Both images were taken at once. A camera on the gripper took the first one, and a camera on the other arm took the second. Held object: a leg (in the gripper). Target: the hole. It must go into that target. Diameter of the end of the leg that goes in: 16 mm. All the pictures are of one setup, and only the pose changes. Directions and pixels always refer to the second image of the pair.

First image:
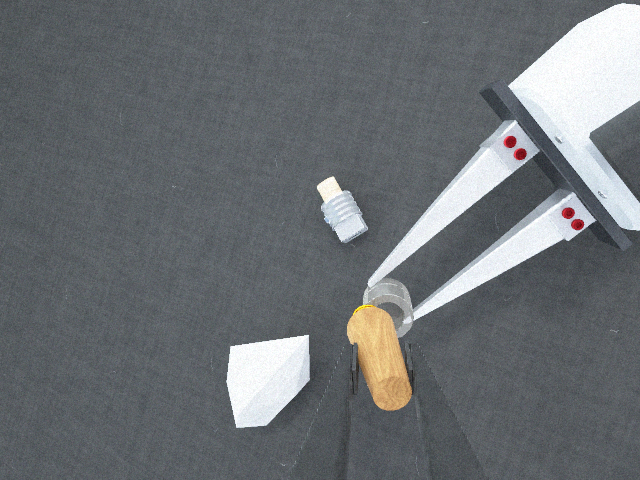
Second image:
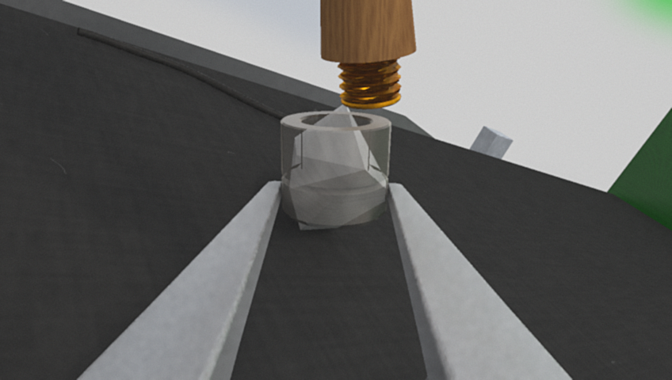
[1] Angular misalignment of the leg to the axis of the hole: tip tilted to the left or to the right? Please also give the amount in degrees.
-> 6° right

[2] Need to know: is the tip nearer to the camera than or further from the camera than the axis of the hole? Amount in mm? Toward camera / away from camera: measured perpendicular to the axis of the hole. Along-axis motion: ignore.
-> 7.4 mm further

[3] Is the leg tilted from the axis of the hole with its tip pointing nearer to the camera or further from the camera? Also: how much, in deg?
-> 8° further

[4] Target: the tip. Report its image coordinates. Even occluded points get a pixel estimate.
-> (370, 101)

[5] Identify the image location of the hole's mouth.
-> (336, 120)

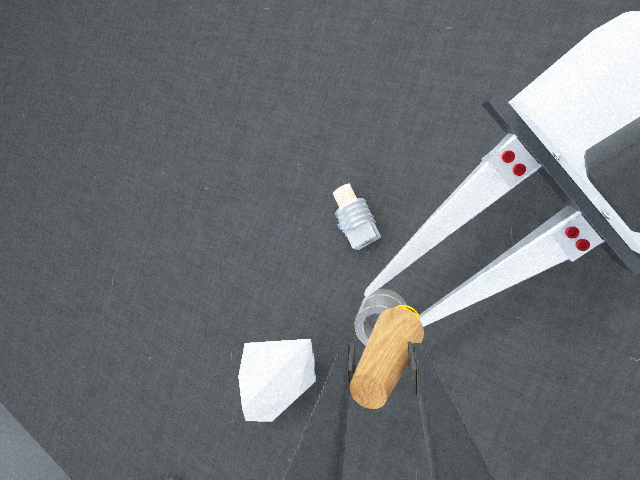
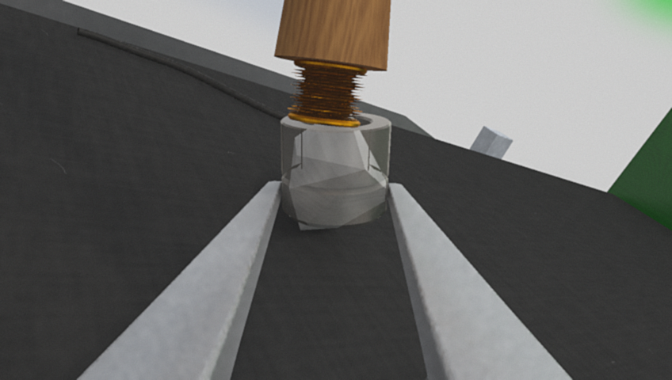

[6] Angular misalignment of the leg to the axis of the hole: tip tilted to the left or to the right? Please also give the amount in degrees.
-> 6° left

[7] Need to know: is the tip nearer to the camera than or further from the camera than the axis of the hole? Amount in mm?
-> 16.0 mm nearer

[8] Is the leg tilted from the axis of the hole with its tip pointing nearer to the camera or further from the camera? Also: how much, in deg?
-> 7° nearer

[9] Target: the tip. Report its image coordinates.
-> (323, 122)

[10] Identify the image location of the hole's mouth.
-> (336, 120)

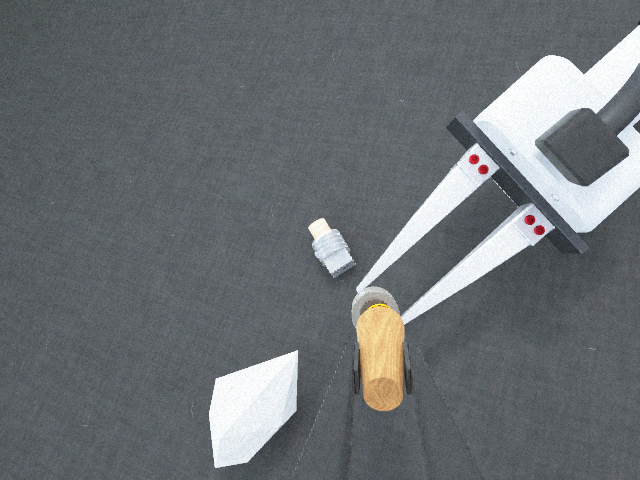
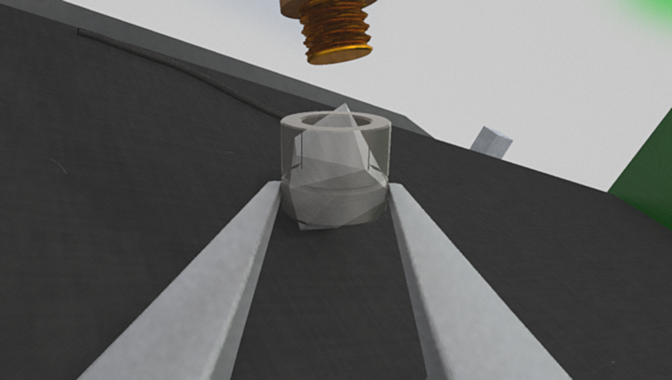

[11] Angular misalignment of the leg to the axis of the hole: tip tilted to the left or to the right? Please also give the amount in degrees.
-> 11° right

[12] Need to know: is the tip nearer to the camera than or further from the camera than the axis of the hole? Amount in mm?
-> 2.5 mm nearer

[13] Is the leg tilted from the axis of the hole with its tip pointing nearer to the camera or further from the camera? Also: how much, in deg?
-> 13° nearer

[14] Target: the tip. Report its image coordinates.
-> (340, 57)

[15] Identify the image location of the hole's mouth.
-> (336, 120)

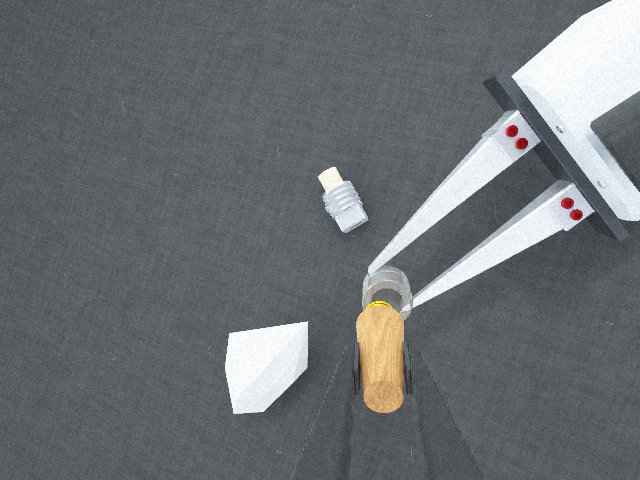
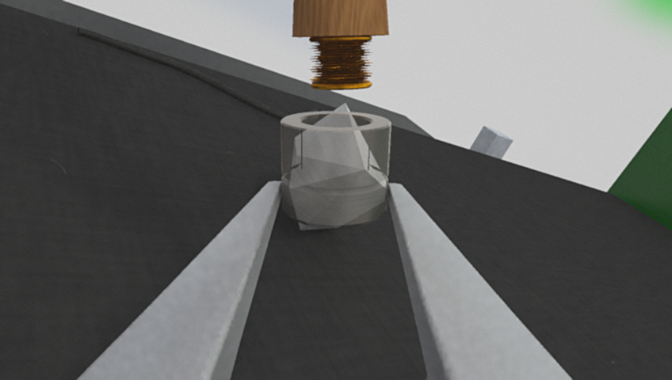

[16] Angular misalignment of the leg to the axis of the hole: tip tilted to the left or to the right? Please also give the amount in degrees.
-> 2° right

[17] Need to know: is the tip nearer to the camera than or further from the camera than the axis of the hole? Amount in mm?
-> 4.7 mm further

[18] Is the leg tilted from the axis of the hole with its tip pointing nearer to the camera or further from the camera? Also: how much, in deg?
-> 1° nearer

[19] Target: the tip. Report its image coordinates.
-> (341, 87)

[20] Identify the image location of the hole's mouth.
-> (336, 120)

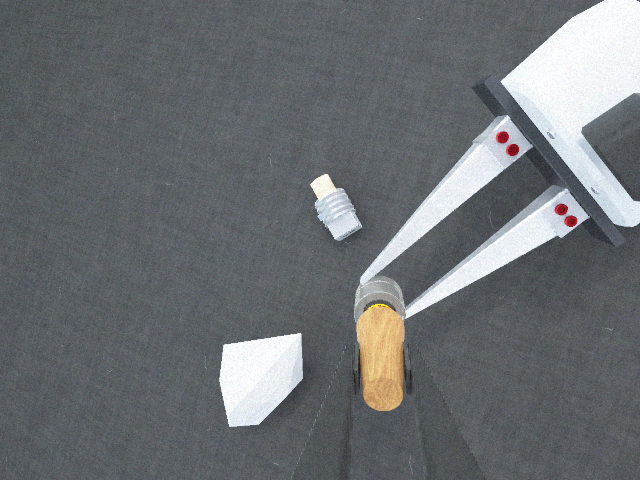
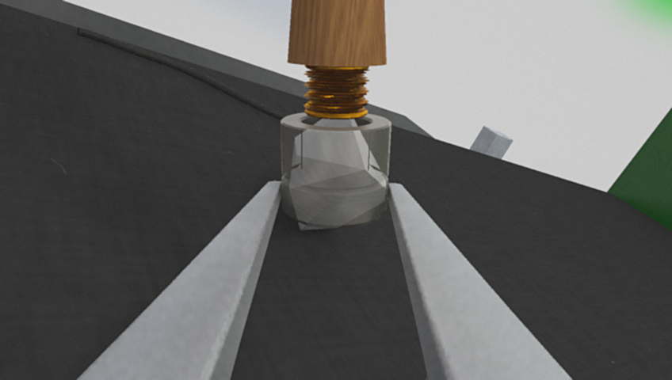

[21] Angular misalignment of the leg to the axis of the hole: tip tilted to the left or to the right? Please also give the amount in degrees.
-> 0°

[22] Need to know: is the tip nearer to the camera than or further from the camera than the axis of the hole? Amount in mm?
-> 0.0 mm

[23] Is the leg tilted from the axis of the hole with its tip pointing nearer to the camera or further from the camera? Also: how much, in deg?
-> 0°

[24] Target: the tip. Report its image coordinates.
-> (336, 114)

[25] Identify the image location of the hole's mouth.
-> (336, 120)

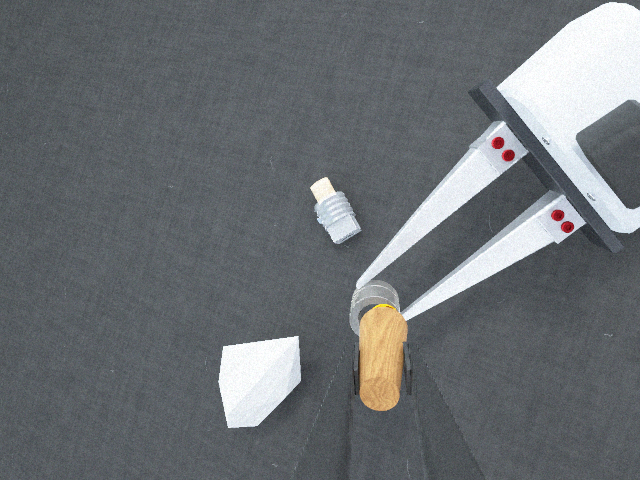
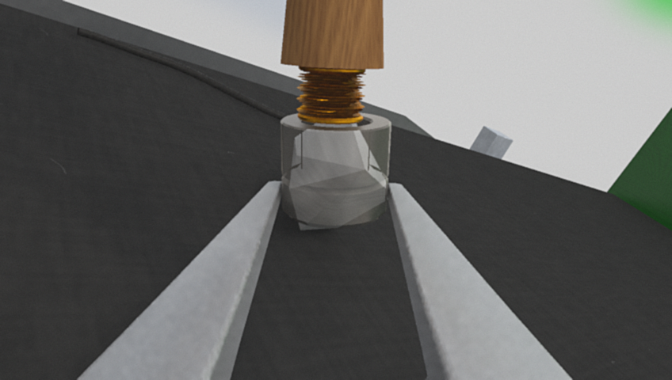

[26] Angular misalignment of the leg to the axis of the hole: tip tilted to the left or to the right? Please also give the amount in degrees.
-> 2° left

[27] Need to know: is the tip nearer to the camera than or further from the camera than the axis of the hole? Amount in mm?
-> 5.2 mm nearer

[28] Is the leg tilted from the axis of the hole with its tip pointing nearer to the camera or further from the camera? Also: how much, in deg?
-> 2° nearer

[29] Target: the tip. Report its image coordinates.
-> (330, 119)

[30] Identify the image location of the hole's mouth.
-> (336, 120)
